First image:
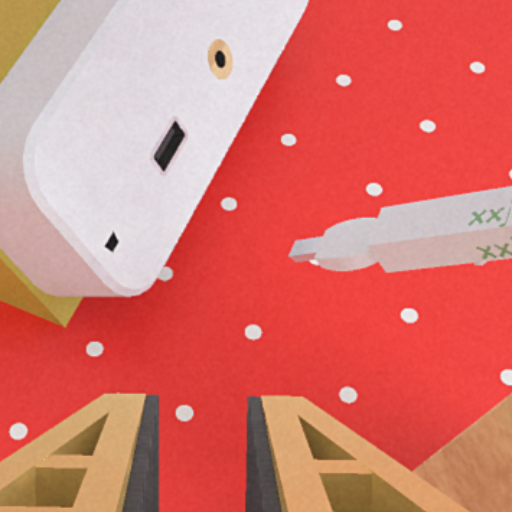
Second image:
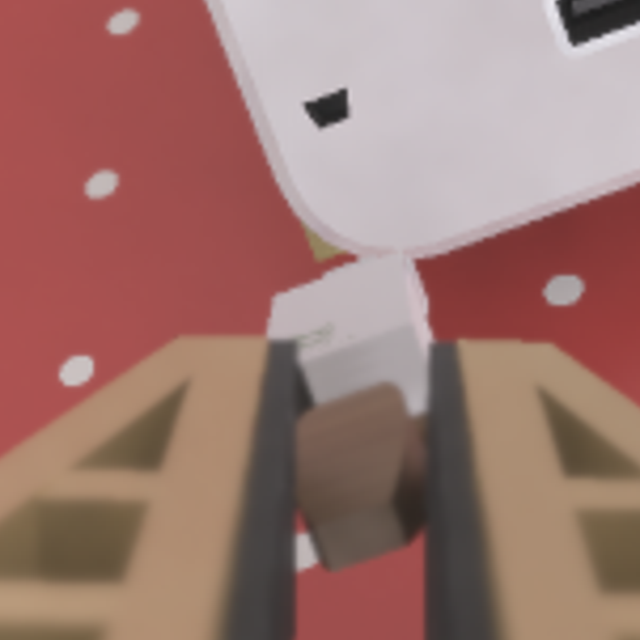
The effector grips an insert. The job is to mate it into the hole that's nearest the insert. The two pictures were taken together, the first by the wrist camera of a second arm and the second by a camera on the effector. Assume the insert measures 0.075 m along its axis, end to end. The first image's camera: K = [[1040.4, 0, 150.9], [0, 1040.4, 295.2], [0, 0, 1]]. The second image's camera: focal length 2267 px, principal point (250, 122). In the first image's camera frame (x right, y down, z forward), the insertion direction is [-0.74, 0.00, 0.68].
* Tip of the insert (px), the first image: (294, 252)

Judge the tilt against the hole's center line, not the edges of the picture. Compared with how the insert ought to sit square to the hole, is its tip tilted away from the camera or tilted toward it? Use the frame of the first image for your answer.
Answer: Away from the camera

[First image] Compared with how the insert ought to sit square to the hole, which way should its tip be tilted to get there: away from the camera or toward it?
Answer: Toward it
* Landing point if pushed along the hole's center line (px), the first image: (128, 257)
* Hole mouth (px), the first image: (112, 242)
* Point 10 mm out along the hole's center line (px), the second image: (327, 128)

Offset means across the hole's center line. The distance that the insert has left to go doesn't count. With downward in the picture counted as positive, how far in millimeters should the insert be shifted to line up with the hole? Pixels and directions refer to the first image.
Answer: -3.5 mm

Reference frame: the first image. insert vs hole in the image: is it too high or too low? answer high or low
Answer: low
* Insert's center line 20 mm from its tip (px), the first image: (382, 240)

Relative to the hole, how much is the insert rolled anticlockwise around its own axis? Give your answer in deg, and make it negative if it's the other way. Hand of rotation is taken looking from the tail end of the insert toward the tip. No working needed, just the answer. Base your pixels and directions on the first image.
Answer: -1
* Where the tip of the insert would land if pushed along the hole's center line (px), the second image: (358, 163)
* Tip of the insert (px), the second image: (355, 278)

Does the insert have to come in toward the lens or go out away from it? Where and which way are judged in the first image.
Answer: in

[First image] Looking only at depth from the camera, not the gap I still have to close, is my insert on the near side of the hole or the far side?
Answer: It's on the far side.

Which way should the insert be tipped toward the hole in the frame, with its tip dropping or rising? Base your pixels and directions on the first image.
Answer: rising

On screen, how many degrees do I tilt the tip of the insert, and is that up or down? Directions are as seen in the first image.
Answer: 5°, up
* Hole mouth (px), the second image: (329, 110)
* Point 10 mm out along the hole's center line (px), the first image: (145, 241)
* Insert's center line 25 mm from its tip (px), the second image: (356, 336)
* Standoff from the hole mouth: 45.4 mm

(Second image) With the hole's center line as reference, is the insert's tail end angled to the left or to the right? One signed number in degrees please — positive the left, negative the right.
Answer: -1
